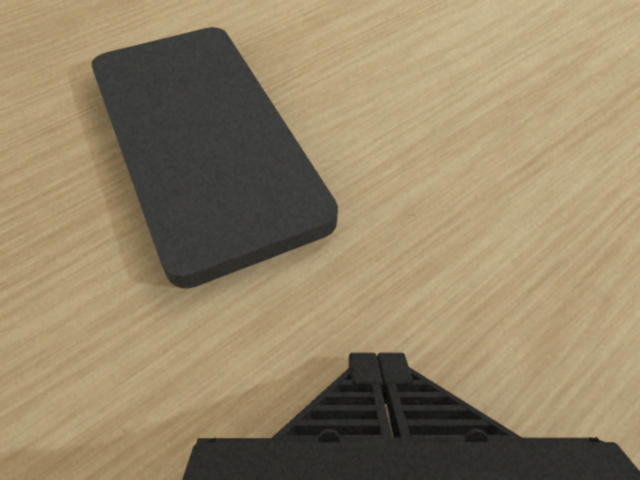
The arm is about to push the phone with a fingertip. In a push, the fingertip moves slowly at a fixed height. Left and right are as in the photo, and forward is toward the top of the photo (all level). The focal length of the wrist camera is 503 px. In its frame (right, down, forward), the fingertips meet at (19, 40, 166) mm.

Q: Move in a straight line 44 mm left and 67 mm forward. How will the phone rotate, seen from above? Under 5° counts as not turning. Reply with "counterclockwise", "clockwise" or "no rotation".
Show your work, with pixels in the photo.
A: The push goes from (376, 362) to (257, 204).
In the photo, it goes mostly up.
The center of mass is at (201, 133).
The push's line passes through the center of mass.
Pushing up, through the center of mass, slides it with almost no turn.
Answer: no rotation

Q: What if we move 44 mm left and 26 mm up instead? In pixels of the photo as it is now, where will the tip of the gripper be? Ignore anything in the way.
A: (232, 326)
